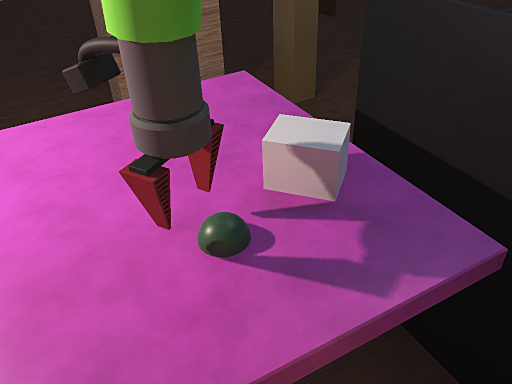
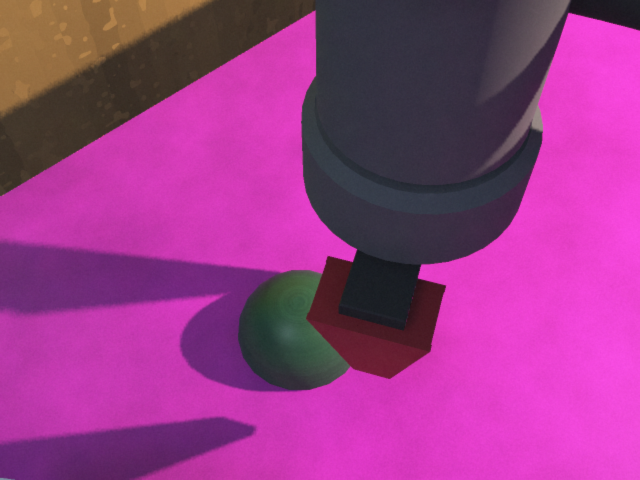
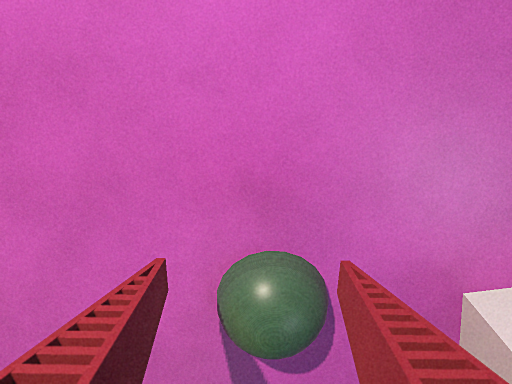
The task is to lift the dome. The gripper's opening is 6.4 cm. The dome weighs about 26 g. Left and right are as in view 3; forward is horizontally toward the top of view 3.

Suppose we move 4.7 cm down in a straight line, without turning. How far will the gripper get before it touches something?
About 3.5 cm
